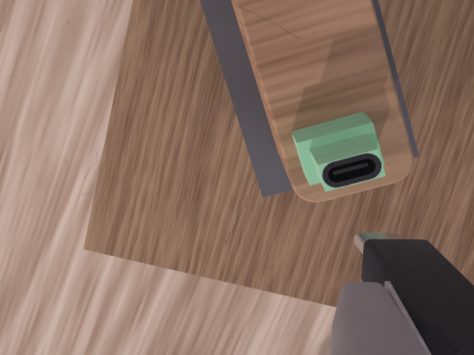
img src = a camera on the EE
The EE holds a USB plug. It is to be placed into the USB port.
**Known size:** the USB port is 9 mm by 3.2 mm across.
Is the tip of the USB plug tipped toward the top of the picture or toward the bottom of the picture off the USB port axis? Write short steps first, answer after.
Tip at x=376, y=239
20 mm back along its center line: x=434, y=307
If it were straight, that would be at x=422, y=314
The difference has a component of 6.8 px toward the top of the picture
At about 6.29 px/mm, that's 6.8 / 6.29 = 1.1 mm
Its tail end leans asin(1.1 / 20) = 3° that way, so its tip points toward the bottom of the picture
=> Down
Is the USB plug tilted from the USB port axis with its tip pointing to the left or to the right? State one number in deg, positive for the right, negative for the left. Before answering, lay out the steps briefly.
Tip at x=376, y=239
20 mm back along its center line: x=434, y=307
If it were straight, that would be at x=422, y=314
The difference has a component of 12.1 px to the right
At about 7.35 px/mm, that's 12.1 / 7.35 = 1.6 mm
Its tail end leans asin(1.6 / 20) = 5° that way, so its tip points to the left
=> -5
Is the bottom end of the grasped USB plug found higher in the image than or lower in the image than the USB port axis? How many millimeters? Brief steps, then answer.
Tip at x=376, y=239, USB port at x=351, y=170
Gap along the axis ≈ 10.3 mm
Pushed straight in, it lands at x=359, y=210
Its miss has a component of 39.8 px toward the bottom of the picture
Scale that way ≈ 4.84 px/mm
Offset = 39.8 / 4.84 = 8.2 mm
=> Lower, 8.2 mm
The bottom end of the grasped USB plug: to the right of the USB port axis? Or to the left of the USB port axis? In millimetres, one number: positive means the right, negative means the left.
2.1
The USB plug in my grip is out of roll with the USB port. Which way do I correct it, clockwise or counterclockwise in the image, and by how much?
Counterclockwise, by 19°.
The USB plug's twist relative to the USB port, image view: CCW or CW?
CW
